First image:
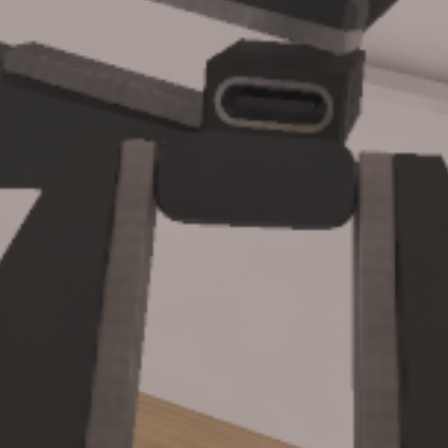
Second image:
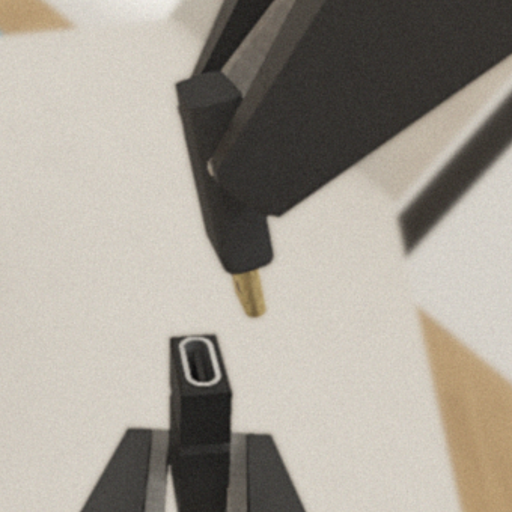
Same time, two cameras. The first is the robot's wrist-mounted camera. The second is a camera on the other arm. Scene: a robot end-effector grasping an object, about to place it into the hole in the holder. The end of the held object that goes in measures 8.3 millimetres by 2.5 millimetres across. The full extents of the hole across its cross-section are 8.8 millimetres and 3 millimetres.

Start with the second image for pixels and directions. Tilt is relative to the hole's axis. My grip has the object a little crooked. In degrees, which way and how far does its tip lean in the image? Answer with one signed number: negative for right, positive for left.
-13°
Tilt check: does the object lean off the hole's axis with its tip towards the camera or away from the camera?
Towards
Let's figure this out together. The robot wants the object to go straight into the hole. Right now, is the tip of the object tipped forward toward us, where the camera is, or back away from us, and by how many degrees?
Forward toward us, 4 degrees.
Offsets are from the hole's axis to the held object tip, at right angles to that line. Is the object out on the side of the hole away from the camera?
Yes
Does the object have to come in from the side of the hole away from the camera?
Yes
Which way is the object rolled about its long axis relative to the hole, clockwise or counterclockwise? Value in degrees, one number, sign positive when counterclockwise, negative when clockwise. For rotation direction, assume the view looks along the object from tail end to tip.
+2
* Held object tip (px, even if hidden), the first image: (255, 190)
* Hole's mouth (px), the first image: (273, 104)
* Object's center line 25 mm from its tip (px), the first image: (256, 178)
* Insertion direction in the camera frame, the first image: [0.11, -0.03, 0.99]
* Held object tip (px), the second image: (250, 302)
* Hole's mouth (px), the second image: (199, 360)
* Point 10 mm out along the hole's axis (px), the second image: (200, 289)
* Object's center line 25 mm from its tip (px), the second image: (207, 91)
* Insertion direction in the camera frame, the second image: [-0.01, 0.83, 0.55]
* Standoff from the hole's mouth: 7.8 mm
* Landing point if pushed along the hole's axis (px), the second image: (247, 357)
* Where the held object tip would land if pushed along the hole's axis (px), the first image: (267, 174)
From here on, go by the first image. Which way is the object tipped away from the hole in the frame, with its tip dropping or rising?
dropping
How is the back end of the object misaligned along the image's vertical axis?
Tilted up
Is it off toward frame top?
No
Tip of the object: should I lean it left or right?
Right.
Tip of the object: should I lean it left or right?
Right.
